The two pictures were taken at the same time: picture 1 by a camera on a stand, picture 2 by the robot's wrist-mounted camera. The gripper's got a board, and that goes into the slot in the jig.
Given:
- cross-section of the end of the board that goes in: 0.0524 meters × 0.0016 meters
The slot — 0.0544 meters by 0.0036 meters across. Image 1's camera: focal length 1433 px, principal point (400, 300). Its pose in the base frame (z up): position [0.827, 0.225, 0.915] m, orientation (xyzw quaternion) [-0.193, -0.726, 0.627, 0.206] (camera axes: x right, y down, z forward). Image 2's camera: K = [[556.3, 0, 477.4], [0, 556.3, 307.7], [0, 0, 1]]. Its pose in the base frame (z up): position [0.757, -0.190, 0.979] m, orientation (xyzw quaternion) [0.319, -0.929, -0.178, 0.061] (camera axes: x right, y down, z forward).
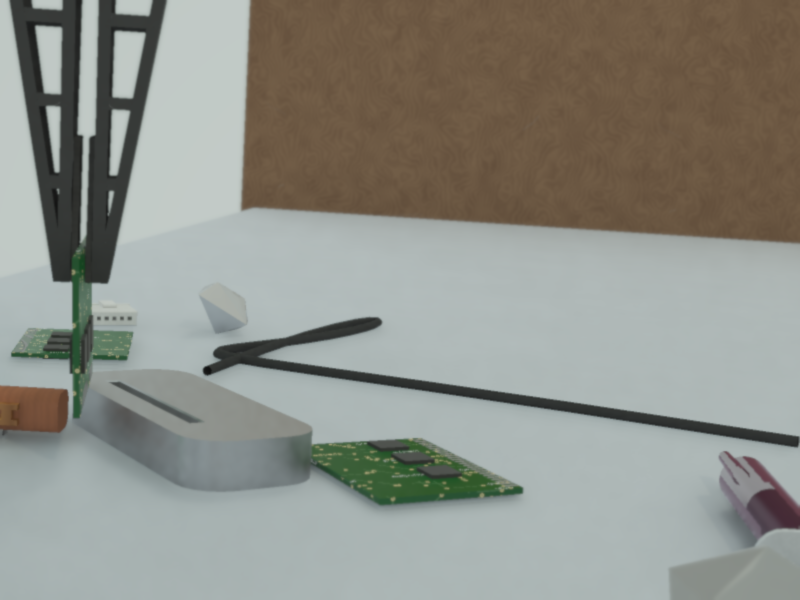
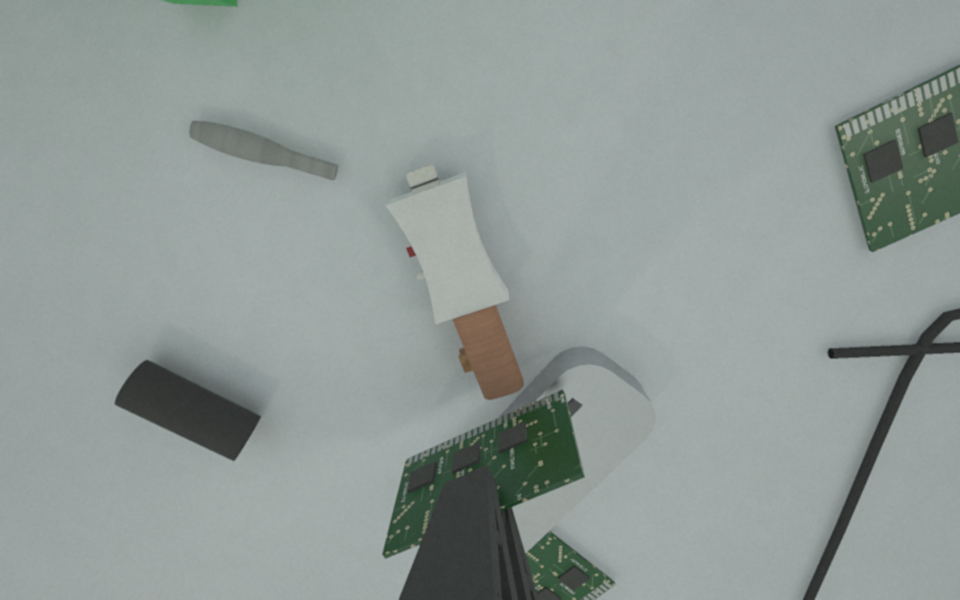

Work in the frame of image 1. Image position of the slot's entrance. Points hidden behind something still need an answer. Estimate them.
(152, 400)

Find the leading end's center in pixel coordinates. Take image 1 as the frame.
(83, 394)

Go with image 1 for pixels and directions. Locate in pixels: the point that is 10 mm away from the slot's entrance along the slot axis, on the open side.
(154, 362)

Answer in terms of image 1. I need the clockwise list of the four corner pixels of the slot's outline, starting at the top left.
(107, 380), (119, 380), (203, 421), (190, 422)

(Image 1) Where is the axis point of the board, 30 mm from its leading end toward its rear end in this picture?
(82, 277)

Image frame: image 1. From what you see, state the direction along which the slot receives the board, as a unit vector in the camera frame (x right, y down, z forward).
[-0.06, 0.99, 0.13]

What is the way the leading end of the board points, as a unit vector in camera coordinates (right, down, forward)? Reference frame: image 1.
[-0.03, 0.99, 0.15]

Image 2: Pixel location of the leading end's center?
(483, 426)

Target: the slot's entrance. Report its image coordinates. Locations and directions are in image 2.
(517, 462)

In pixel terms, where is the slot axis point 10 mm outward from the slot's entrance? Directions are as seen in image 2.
(520, 484)

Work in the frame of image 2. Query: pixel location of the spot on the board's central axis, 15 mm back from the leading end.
(482, 457)

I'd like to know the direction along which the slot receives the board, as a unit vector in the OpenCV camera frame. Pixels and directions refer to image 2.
[0.00, -0.37, 0.93]

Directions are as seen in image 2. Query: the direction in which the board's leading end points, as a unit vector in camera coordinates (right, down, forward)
[0.03, -0.35, 0.94]

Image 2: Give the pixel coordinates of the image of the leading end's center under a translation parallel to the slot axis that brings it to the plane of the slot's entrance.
(483, 423)

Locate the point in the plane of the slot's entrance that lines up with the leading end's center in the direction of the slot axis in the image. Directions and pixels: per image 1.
(83, 400)

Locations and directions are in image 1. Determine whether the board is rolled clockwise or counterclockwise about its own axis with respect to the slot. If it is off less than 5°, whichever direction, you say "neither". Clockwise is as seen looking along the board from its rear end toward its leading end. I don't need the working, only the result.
Clockwise

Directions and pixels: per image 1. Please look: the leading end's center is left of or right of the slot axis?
Left

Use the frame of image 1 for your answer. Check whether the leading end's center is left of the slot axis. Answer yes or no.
Yes

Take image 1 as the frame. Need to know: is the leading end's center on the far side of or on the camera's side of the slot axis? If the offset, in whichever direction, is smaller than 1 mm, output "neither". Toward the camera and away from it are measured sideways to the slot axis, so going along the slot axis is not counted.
Camera's side

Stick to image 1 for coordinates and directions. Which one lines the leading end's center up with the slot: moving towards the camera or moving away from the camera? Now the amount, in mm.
Away, 2.3 mm

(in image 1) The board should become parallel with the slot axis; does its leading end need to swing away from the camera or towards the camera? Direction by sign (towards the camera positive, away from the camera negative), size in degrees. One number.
1

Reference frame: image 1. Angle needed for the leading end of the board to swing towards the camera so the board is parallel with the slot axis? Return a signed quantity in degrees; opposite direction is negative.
1
